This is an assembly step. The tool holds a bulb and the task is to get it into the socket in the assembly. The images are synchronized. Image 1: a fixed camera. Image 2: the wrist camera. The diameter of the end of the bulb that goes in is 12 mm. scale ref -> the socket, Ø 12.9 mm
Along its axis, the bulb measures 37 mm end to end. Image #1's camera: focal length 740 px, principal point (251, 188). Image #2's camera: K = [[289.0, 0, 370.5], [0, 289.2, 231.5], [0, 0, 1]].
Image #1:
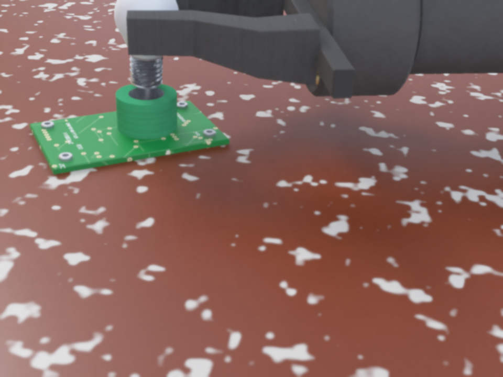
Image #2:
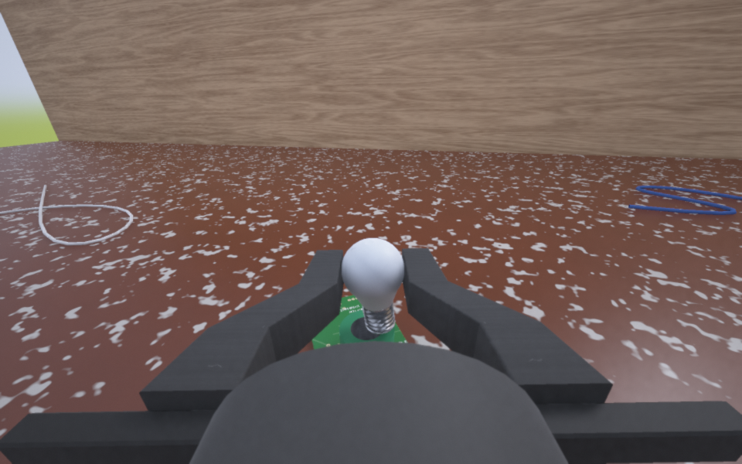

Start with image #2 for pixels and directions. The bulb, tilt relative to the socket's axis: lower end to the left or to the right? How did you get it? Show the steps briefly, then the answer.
Lower end at (380, 323)
30 mm back along its center line: (371, 259)
If it were straight, that would be at (379, 256)
The difference has a component of 8.6 px to the left
At about 2.88 px/mm, that's 8.6 / 2.88 = 3.0 mm
Its upper end leans asin(3.0 / 30) = 6° that way, so its lower end points to the right
Final answer: right
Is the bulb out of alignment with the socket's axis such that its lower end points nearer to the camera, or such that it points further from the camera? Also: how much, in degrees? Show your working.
Lower end at (380, 323)
30 mm back along its center line: (371, 259)
If it were straight, that would be at (379, 256)
The difference has a component of 1.7 px nearer to the camera
At about 1.45 px/mm, that's 1.7 / 1.45 = 1.2 mm
Its upper end leans asin(1.2 / 30) = 2° that way, so its lower end points further from the camera
Final answer: 2° further
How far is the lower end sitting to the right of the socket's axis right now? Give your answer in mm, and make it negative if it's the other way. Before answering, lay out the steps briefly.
Lower end at (380, 323), socket at (366, 327)
Gap along the axis ≈ 2.1 mm
Pushed straight in, it lands at (380, 327)
Its miss has a component of 13.6 px to the right
Scale that way ≈ 2.53 px/mm
Offset = 13.6 / 2.53 = 5.4 mm
Final answer: 5.4
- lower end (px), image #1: (146, 82)
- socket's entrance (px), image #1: (146, 93)
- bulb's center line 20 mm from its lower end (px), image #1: (146, 30)
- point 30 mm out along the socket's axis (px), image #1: (143, 10)
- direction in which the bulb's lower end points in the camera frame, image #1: [-0.09, 0.82, 0.56]
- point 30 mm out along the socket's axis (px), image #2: (364, 262)
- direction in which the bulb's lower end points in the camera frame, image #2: [0.12, 0.88, 0.45]
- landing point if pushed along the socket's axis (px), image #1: (146, 87)
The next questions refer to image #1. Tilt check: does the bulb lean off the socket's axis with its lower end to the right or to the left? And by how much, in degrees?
2° left
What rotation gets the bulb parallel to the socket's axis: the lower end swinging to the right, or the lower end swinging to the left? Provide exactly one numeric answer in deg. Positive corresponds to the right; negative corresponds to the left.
2
